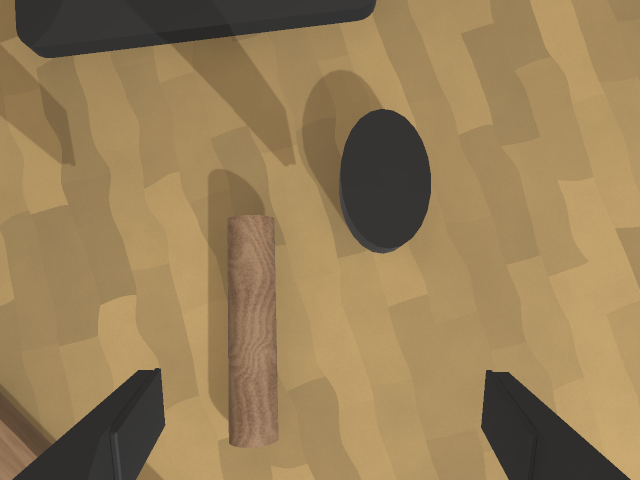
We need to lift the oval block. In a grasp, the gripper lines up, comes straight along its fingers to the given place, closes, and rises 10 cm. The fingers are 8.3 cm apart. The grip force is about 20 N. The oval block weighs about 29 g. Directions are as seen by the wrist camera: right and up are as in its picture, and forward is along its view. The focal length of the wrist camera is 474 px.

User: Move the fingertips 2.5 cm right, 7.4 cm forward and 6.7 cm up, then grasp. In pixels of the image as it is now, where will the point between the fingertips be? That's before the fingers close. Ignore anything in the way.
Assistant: (382, 177)

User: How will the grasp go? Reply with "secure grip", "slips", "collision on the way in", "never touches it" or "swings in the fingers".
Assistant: secure grip

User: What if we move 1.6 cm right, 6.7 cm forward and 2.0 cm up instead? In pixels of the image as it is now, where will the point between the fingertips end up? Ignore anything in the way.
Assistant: (360, 291)

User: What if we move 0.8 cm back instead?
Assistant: (323, 409)

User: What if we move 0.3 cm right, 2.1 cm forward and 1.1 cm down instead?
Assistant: (333, 410)

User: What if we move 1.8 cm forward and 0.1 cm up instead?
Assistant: (322, 373)

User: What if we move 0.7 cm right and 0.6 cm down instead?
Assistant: (348, 420)

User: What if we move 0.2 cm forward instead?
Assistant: (322, 395)

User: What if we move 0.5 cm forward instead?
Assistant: (322, 391)
